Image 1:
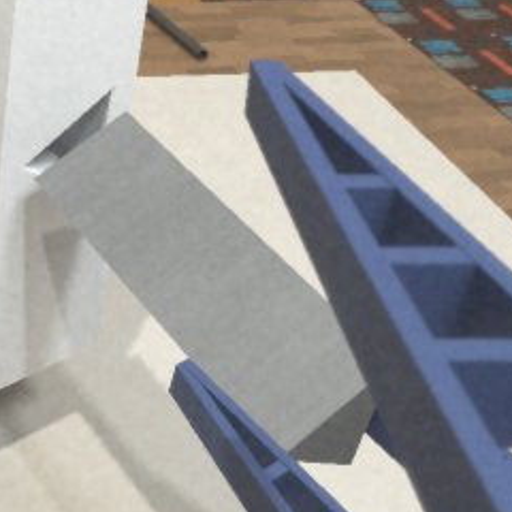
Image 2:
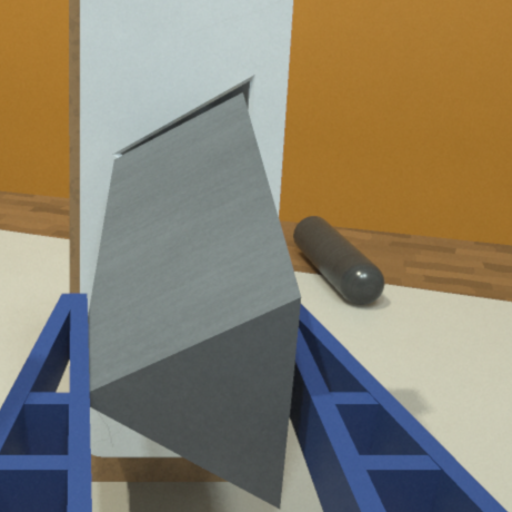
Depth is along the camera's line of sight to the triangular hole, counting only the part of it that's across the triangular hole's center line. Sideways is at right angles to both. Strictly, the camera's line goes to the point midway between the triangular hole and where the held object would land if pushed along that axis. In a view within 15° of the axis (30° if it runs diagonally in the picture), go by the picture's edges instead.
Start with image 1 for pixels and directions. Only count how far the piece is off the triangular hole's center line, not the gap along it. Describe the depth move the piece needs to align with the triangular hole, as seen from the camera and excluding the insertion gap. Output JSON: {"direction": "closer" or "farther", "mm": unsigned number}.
{"direction": "farther", "mm": 1.8}
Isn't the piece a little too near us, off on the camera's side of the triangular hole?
Yes
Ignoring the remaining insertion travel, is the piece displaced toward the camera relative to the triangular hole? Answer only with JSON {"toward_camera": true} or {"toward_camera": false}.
{"toward_camera": true}
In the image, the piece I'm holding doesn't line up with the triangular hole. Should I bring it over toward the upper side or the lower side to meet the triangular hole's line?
upper
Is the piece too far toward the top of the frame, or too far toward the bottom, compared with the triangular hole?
Too far toward the bottom
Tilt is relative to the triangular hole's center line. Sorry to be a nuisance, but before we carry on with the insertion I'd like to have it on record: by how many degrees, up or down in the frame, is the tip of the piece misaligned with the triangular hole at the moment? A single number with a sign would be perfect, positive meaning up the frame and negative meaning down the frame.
+7.4°
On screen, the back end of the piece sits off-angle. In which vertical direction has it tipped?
Down
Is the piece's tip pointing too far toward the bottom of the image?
No
